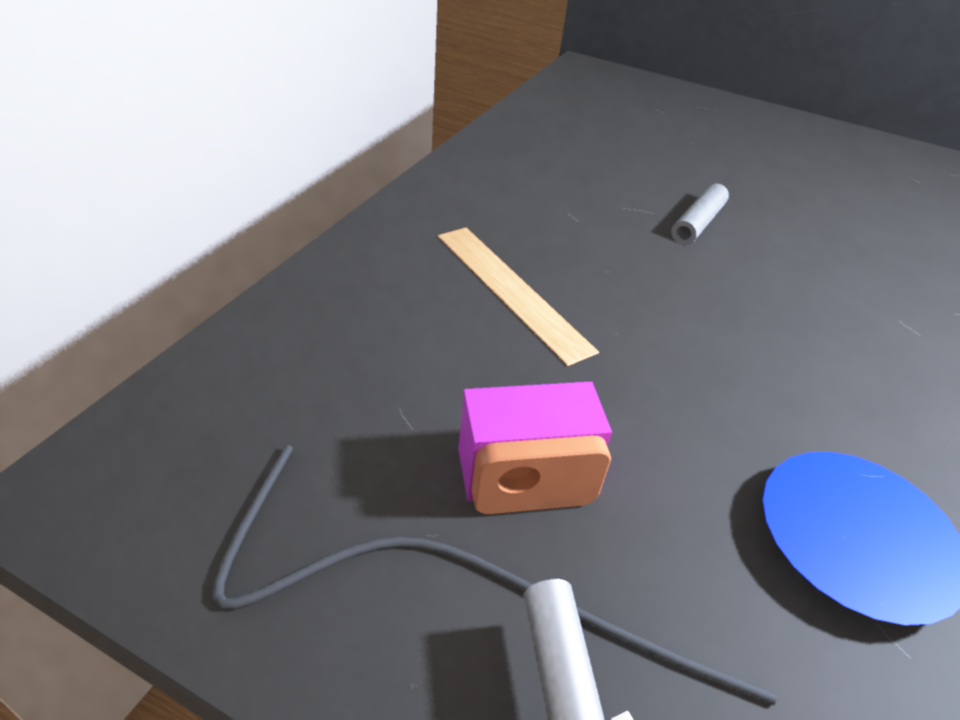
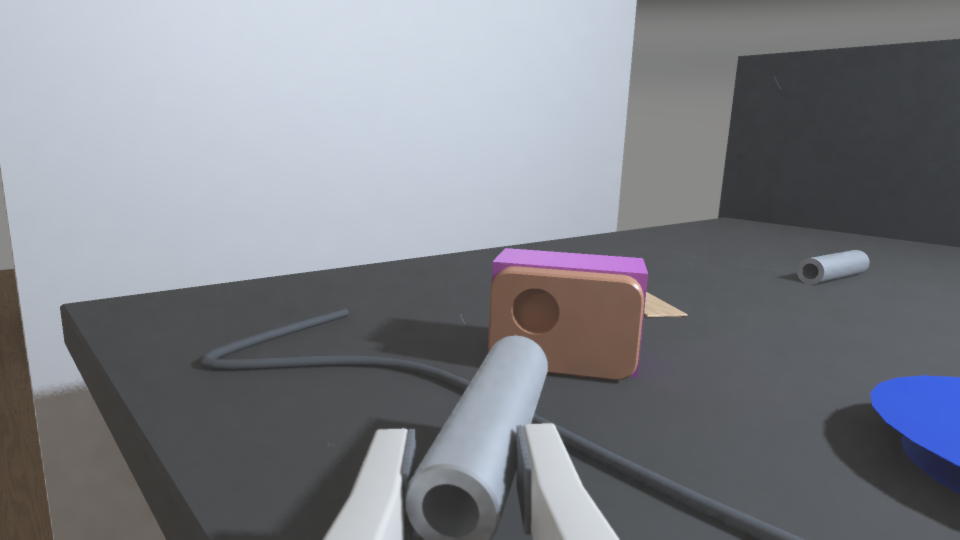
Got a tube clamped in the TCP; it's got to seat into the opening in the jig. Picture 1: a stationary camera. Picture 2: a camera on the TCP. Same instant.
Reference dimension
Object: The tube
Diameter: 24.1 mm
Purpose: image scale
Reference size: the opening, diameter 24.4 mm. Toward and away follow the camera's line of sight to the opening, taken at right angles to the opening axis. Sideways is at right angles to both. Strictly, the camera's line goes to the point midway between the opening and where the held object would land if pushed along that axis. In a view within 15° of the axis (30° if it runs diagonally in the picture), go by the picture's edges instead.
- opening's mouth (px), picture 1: (519,480)
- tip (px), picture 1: (547,591)
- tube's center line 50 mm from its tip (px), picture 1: (570,696)
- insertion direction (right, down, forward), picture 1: [-0.16, -0.68, 0.71]
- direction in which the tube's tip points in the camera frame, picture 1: [-0.14, -0.69, 0.71]
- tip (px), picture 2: (517,364)
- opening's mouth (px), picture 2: (535,311)
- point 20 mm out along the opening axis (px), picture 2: (530,323)
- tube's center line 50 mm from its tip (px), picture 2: (489,424)
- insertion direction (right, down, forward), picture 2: [0.20, -0.21, 0.96]
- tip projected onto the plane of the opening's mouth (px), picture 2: (536,316)
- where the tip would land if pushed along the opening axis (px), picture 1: (520,482)
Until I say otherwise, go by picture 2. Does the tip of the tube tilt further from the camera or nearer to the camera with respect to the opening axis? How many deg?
nearer, 1.0 degrees
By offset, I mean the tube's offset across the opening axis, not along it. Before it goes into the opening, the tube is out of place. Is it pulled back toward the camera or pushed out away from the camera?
Pushed out
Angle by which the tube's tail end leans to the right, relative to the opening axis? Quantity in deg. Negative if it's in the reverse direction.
-1.1
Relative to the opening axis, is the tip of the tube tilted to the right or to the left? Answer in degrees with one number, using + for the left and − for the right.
-1.1
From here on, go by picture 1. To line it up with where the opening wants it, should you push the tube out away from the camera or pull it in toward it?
Pull in
